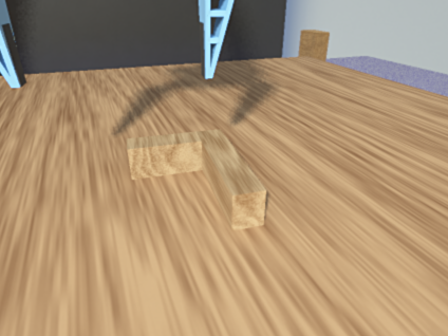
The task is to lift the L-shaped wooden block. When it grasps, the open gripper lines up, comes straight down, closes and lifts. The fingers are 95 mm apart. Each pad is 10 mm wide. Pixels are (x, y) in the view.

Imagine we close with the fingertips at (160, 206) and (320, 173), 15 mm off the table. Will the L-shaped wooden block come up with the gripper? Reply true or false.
true
